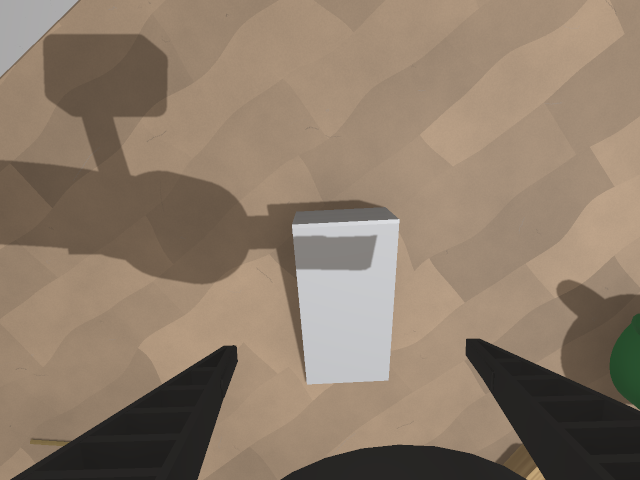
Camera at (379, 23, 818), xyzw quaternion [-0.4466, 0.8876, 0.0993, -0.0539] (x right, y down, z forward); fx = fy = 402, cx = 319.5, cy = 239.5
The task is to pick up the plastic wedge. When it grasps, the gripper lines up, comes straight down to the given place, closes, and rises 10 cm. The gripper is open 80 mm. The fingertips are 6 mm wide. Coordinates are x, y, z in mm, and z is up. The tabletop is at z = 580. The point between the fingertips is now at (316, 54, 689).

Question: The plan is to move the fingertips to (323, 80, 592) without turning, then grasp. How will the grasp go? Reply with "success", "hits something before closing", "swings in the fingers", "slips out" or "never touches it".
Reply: hits something before closing

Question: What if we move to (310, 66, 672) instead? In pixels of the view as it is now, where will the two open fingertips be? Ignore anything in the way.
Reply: (232, 360) and (433, 354)

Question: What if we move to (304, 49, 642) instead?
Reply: (282, 315) and (452, 310)
